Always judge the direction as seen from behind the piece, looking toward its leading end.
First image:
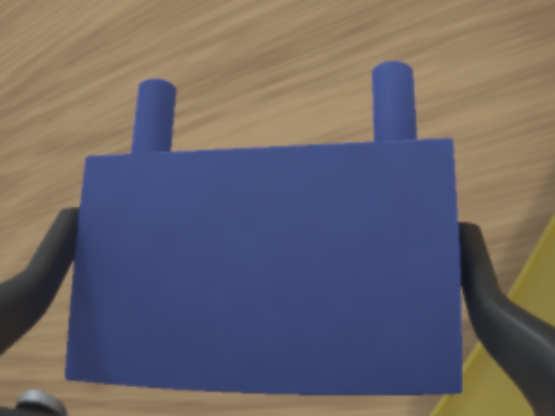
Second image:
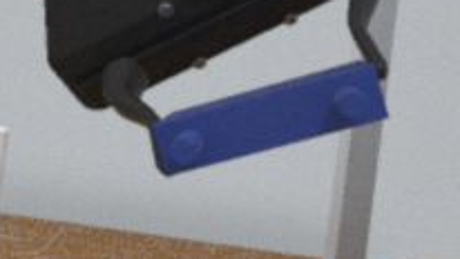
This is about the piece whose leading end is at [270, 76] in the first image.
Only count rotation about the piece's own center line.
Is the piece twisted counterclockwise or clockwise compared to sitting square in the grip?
counterclockwise

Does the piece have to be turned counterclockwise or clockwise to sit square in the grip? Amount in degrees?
10° clockwise
